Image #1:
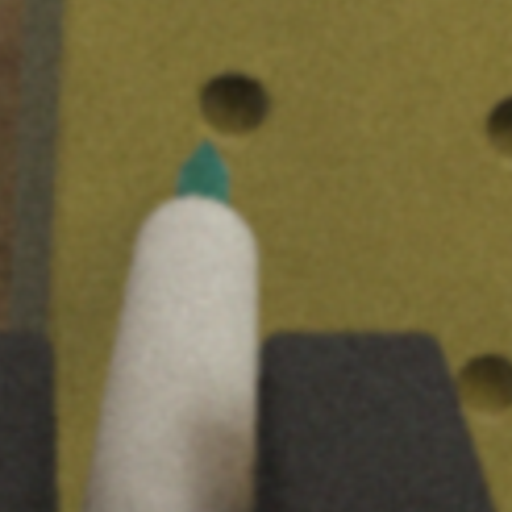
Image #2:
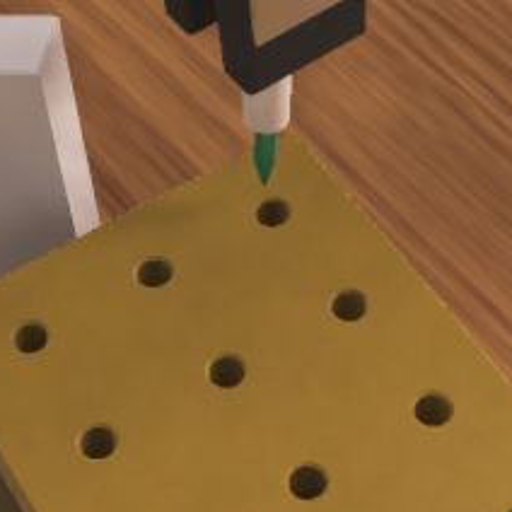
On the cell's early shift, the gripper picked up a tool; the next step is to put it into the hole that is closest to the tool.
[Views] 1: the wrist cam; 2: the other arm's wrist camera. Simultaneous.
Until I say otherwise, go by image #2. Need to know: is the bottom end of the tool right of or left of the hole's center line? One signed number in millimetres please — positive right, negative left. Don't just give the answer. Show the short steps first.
Leading end at (264, 184), hole at (271, 211)
Gap along the axis ≈ 6.2 mm
Pushed straight in, it lands at (264, 203)
Its miss has a component of 6.7 px left
Scale that way ≈ 4.93 px/mm
Offset = 6.7 / 4.93 = 1.4 mm
So: -1.4
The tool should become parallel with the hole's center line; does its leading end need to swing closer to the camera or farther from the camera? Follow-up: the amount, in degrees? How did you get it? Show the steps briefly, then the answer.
If it were straight, the tool would be seen about 40° from end-on
It's seen about 46° from end-on
Its rear end leans 46 - 40 = 6° farther from the camera, so its leading end points closer to the camera
So: 6° farther
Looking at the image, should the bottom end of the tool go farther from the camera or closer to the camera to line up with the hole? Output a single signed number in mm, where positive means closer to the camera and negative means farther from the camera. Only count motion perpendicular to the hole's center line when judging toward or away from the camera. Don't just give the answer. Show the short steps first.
Image #2: leading end at (264, 184), hole at (271, 211)
Image #1: leading end at (207, 142), hole at (233, 108)
Let g be the gap along the axis, d the offset away from image #2's camera, and s the offset to the right in image #2
s ≈ -1.4 mm
In image #2 it looks 5.5 mm out along the axis: 0.63 g + 0.78 d = 5.5
In image #1 it looks 2.8 mm out along the axis: 0.49 g - 0.54 d - 0.69 s = 2.8
Solving: g = 6.1 mm, d = 2.1 mm
So: 2.1
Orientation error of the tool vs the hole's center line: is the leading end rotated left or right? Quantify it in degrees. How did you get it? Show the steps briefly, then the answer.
Leading end at (264, 184)
20 mm back along its center line: (266, 109)
If it were straight, that would be at (261, 116)
The difference has a component of 4.6 px right
At about 5.34 px/mm, that's 4.6 / 5.34 = 0.9 mm
Its rear end leans asin(0.9 / 20) = 3° that way, so its leading end points left
So: 3° left
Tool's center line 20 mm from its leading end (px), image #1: (193, 274)
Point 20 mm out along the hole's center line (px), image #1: (241, 244)
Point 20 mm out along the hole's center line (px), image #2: (269, 146)
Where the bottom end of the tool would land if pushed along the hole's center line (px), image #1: (207, 107)
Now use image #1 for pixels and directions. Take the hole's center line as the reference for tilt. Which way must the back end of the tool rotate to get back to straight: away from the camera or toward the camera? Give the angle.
Away from the camera, 5°
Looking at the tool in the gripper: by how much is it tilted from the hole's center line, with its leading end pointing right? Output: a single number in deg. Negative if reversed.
3
